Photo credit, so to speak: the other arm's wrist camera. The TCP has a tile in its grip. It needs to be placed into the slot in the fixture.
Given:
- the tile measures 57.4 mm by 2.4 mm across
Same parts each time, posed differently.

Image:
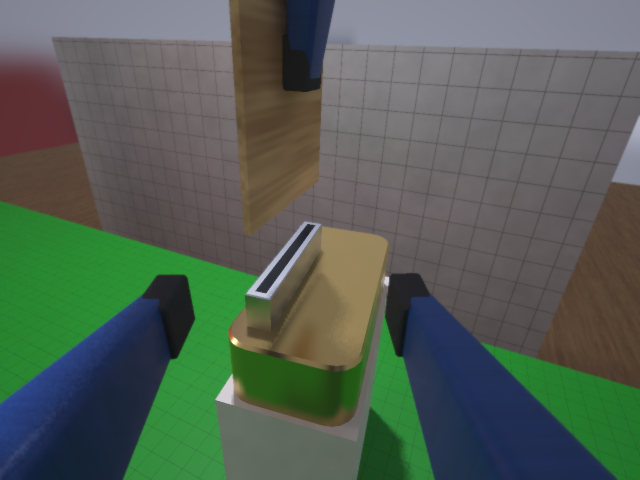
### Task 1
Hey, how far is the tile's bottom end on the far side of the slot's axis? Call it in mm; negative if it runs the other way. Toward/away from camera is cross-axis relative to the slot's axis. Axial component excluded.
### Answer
-8.1
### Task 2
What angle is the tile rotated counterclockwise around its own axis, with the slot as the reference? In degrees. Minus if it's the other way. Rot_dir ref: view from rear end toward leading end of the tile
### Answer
-4
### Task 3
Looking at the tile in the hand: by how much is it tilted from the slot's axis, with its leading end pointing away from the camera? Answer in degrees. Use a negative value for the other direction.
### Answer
0
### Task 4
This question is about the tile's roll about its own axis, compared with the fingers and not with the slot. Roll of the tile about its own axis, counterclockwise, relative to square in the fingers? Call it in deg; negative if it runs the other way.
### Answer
-4
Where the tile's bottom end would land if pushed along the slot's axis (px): (288, 262)
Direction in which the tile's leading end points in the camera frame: [-0.04, 0.89, 0.45]

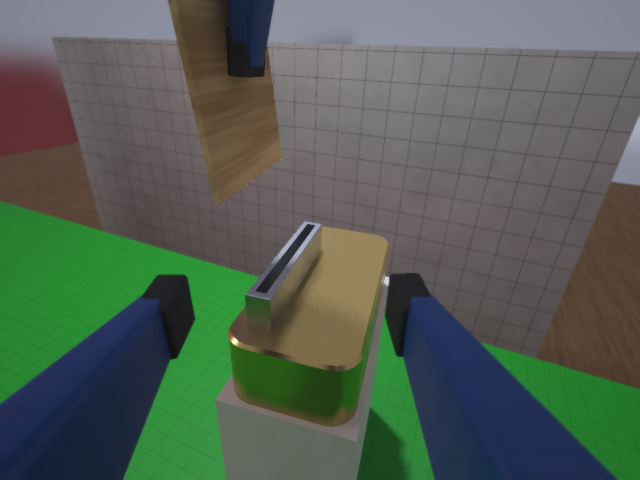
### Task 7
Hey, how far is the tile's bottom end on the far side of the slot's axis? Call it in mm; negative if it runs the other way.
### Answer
14.3
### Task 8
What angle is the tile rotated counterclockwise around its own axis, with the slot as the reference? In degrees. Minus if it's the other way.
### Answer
0
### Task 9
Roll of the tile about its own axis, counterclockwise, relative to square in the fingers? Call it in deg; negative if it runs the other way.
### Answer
0
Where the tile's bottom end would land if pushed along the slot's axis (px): (256, 237)
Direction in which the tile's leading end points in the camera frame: [0.08, 0.89, 0.45]

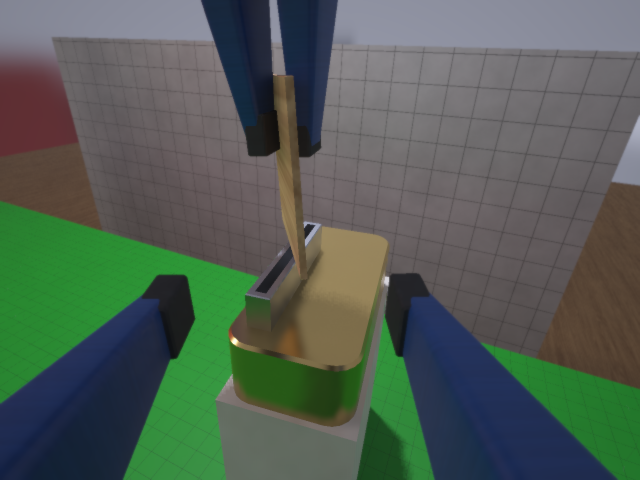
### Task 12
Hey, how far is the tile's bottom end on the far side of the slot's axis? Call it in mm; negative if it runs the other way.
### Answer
2.6
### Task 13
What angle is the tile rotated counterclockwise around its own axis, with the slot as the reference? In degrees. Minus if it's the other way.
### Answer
28
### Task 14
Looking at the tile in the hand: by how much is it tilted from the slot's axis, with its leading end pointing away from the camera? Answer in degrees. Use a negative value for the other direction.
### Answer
-2
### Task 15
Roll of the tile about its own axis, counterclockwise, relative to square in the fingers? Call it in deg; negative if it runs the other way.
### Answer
28
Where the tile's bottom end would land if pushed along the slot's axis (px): (292, 249)
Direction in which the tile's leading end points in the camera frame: [0.05, 0.90, 0.43]

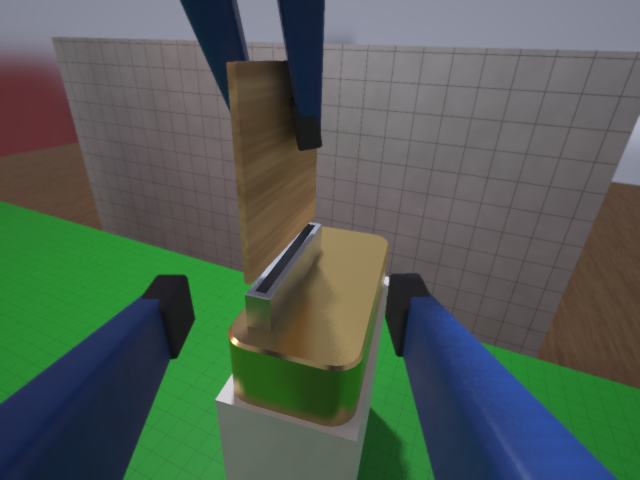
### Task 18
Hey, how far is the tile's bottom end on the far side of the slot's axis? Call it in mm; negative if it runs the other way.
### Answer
-6.3
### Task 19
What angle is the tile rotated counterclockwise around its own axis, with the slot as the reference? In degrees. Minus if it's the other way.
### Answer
-4
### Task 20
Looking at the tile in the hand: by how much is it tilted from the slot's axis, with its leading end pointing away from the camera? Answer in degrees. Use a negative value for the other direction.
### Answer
1
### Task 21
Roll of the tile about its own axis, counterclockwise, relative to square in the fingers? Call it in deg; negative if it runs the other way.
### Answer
-27
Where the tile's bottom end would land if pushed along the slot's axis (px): (285, 260)
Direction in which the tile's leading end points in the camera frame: [-0.03, 0.88, 0.47]

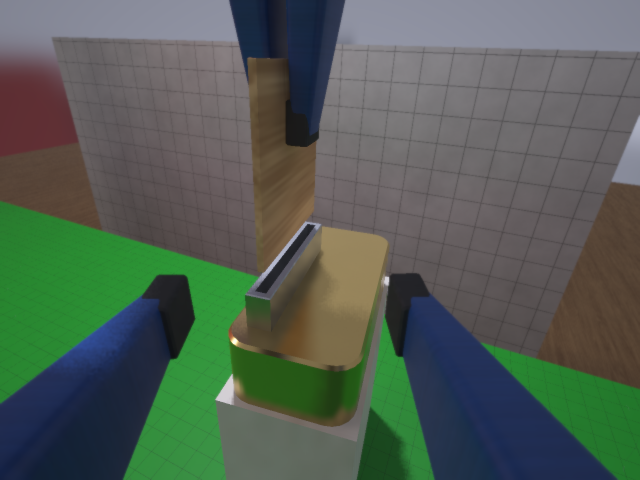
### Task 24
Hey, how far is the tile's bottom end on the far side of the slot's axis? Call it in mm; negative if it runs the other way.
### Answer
0.0
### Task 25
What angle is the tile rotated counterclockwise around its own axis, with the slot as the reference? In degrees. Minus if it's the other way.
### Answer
0
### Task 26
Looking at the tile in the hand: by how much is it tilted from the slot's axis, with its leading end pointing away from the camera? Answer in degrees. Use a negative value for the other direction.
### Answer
0
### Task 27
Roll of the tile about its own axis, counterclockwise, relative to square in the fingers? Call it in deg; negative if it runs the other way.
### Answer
0
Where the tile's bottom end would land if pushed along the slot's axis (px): (290, 252)
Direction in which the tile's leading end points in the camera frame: [-0.04, 0.89, 0.45]

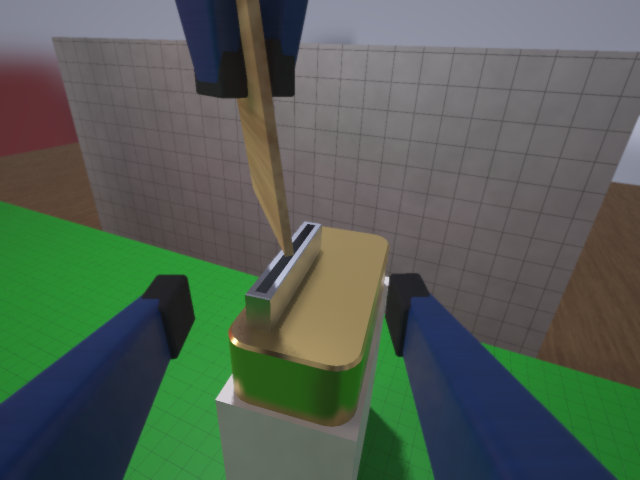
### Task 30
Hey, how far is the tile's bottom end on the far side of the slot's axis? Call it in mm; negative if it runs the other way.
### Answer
-16.9
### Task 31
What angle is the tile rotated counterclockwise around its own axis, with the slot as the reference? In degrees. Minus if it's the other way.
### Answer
34
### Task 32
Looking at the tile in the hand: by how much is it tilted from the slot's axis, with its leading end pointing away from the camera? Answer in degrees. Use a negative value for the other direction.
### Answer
1
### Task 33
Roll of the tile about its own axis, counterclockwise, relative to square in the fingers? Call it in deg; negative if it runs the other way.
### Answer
-26
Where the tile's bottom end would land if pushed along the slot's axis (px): (271, 275)
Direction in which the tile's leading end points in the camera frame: [0.09, 0.87, 0.48]

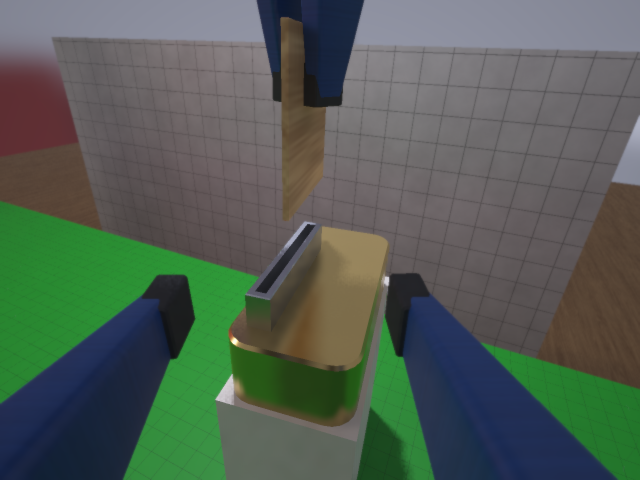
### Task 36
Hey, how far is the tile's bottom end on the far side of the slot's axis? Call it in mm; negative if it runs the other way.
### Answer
19.1
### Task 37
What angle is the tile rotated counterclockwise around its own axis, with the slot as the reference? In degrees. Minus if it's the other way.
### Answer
3
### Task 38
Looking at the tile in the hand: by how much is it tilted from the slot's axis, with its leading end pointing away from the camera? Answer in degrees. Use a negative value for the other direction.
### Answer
0
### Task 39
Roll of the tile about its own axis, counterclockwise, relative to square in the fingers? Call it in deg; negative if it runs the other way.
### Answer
31
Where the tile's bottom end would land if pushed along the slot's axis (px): (305, 232)
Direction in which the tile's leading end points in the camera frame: [-0.04, 0.89, 0.45]

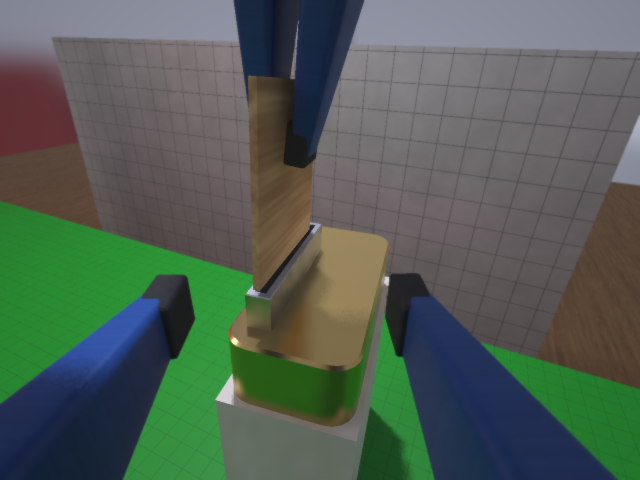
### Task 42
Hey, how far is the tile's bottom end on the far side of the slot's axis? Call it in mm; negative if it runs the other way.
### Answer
-4.6
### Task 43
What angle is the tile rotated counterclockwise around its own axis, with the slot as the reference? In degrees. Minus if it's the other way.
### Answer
1
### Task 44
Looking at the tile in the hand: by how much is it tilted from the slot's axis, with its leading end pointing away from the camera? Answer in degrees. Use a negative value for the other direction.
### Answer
-3
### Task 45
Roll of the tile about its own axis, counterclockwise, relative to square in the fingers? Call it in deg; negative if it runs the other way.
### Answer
0
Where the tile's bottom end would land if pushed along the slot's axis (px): (286, 258)
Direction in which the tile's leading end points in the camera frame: [-0.05, 0.91, 0.40]
